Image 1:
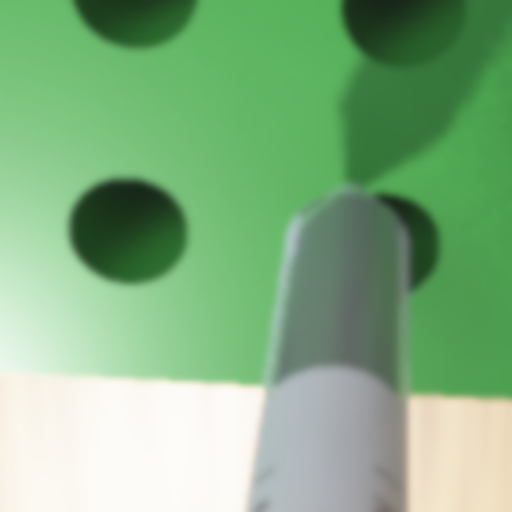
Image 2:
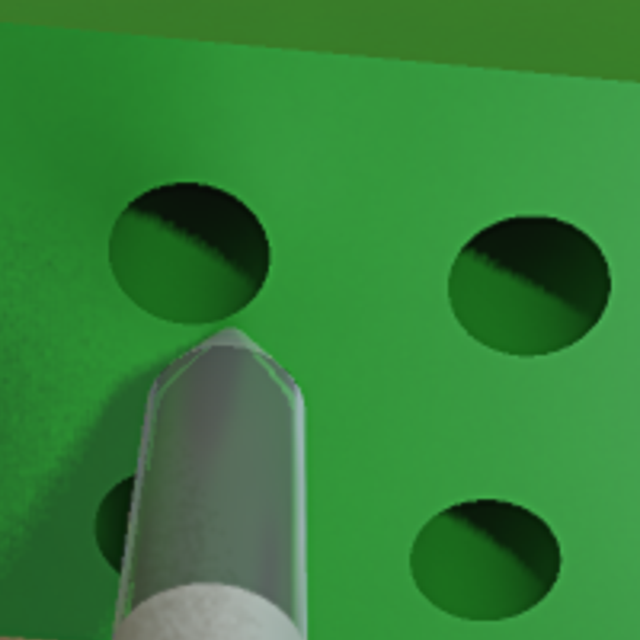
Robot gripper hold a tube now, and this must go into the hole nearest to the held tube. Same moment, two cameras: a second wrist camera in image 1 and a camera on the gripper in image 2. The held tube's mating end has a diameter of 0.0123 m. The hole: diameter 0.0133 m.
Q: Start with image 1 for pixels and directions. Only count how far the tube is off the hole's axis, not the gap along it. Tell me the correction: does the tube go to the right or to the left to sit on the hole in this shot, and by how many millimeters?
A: To the right, 3.2 millimeters

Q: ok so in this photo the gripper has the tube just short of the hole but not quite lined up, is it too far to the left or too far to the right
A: too far to the left

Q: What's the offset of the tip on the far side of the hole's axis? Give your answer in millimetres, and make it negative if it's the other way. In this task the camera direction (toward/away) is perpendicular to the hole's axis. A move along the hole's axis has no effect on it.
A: -7.3

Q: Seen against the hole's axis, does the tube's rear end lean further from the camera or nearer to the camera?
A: further
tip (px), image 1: [350, 195]
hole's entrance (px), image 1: [381, 246]
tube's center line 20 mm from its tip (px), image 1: [343, 296]
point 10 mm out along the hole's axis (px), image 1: [384, 292]
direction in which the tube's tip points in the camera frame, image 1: [0.00, -0.37, 0.93]
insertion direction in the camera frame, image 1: [-0.04, -0.33, 0.94]
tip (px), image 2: [230, 344]
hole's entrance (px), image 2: [189, 254]
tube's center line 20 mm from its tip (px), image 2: [220, 482]
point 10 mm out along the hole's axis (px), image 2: [177, 318]
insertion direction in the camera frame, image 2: [0.04, -0.41, 0.91]
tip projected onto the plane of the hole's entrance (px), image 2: [232, 332]
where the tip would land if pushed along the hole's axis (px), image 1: [350, 187]
